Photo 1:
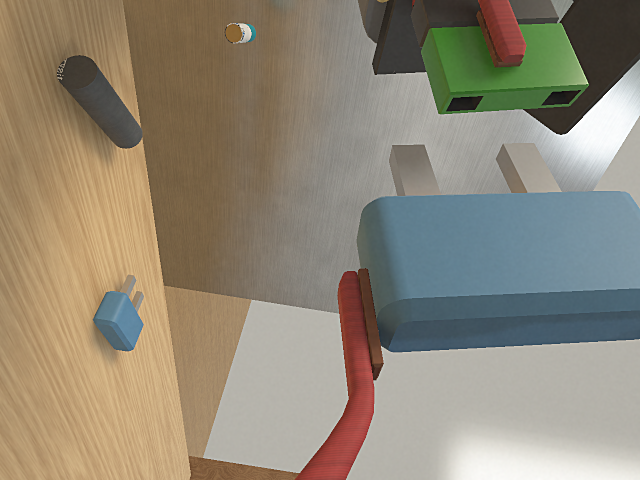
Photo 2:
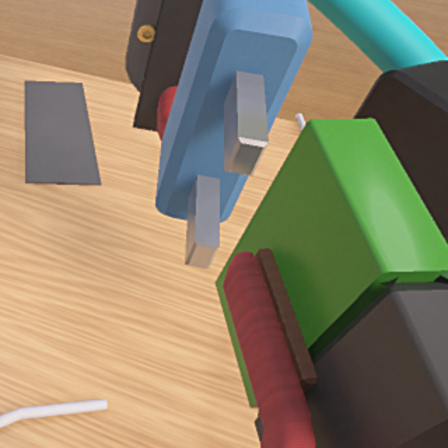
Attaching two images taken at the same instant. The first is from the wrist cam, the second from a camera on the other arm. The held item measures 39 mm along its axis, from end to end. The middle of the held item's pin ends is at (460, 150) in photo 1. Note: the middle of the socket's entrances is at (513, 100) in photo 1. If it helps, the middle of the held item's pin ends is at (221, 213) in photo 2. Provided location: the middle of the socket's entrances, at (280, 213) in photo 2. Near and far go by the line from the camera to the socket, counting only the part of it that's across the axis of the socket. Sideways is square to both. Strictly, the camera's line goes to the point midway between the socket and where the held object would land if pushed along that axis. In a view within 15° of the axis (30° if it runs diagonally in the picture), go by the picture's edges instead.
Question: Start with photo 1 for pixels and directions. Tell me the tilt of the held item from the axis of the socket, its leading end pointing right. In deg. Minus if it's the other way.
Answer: -5
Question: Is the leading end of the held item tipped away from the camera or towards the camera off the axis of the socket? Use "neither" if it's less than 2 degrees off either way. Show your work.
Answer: If it were straight, the held item would be seen about 62° from end-on
It's seen about 46° from end-on
Its tail end leans 62 - 46 = 16° towards the camera, so its leading end points away from the camera
Answer: away
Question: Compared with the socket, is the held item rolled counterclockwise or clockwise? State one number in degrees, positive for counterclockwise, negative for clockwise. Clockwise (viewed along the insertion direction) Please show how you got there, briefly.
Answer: Across its leading end, its midline runs from (390, 151) to (528, 149)
Matched to the socket, that would run from (390, 151) to (528, 149)
So it's rolled about 0°
Answer: 0
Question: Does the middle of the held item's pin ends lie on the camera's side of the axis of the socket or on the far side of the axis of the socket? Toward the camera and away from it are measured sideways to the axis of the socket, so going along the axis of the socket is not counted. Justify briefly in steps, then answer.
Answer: Photo 1: leading end at (460, 150), socket at (513, 100)
Photo 2: leading end at (221, 213), socket at (280, 213)
Let g be the gap along the axis, d the offset away from photo 1's camera, and s the offset to the right in photo 1
s ≈ -12.3 mm
In photo 1 it looks 4.7 mm out along the axis: 0.85 g + 0.52 d + 0.04 s = 4.7
In photo 2 it looks -7.6 mm across the axis (right is positive): -0.4 d + 0.91 s = -7.6
Solving: g = 11.6 mm, d = -9.0 mm
Answer: camera's side
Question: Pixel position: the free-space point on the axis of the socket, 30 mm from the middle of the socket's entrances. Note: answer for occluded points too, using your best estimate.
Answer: (560, 229)
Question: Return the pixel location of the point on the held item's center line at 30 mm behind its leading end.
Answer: (512, 278)
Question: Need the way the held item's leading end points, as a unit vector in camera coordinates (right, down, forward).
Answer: [-0.07, -0.80, 0.60]
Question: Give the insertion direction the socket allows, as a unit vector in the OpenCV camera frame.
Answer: [-0.13, -0.93, 0.35]
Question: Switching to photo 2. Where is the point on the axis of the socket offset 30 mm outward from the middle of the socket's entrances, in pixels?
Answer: (217, 52)
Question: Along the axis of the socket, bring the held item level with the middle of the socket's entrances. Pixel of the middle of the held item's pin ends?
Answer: (242, 279)
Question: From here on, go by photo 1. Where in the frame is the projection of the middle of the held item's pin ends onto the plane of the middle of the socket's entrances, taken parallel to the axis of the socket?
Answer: (446, 103)
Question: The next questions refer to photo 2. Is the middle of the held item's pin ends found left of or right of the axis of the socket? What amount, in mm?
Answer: left, 6.9 mm
